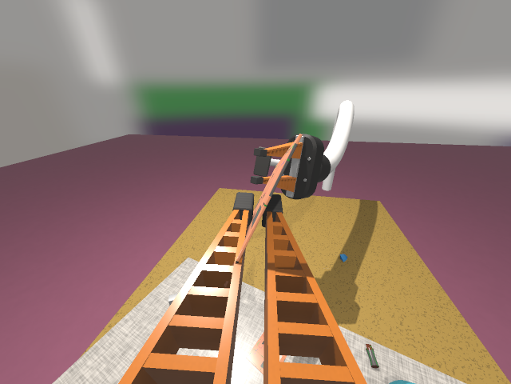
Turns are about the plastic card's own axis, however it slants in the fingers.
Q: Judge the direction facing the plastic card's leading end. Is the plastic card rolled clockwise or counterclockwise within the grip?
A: Counterclockwise

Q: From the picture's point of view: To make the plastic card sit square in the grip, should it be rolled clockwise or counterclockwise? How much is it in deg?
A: Counterclockwise, 23 degrees

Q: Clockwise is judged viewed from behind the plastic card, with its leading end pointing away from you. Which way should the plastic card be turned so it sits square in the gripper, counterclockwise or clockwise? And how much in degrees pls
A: Counterclockwise, 23 degrees
